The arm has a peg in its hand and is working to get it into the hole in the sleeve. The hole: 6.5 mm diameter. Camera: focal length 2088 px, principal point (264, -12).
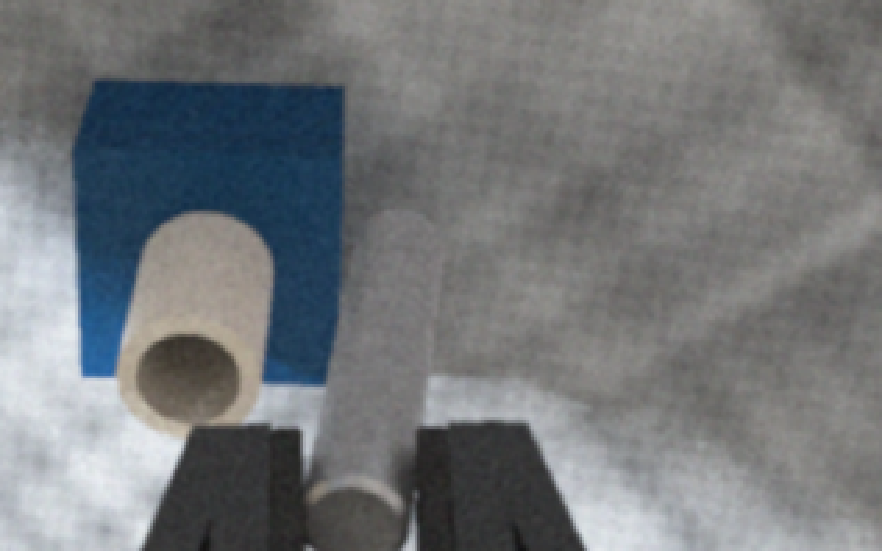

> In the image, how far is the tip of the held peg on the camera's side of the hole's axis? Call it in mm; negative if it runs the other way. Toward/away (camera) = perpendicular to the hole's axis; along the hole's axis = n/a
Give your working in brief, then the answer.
Tip at (399, 246), hole at (188, 379)
Gap along the axis ≈ 0.3 mm
Pushed straight in, it lands at (399, 243)
Its miss has a component of 156.1 px toward the camera
Scale that way ≈ 14.37 px/mm
Offset = 156.1 / 14.37 = 10.9 mm
=> 10.9
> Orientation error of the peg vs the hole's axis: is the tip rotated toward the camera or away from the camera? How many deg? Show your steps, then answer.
Tip at (399, 246)
20 mm back along its center line: (369, 433)
If it were straight, that would be at (398, 447)
The difference has a component of 10.1 px toward the camera
At about 16.83 px/mm, that's 10.1 / 16.83 = 0.6 mm
Its tail end leans asin(0.6 / 20) = 2° that way, so its tip points away from the camera
=> Away, 2°
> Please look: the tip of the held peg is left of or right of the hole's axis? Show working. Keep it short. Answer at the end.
Tip at (399, 246), hole at (188, 379)
Gap along the axis ≈ 0.3 mm
Pushed straight in, it lands at (399, 243)
Its miss has a component of 197.5 px right
Scale that way ≈ 16.72 px/mm
Offset = 197.5 / 16.72 = 11.8 mm
=> Right
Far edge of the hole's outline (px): (185, 423)
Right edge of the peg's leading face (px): (443, 252)
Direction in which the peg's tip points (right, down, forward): [0.14, -0.35, 0.93]
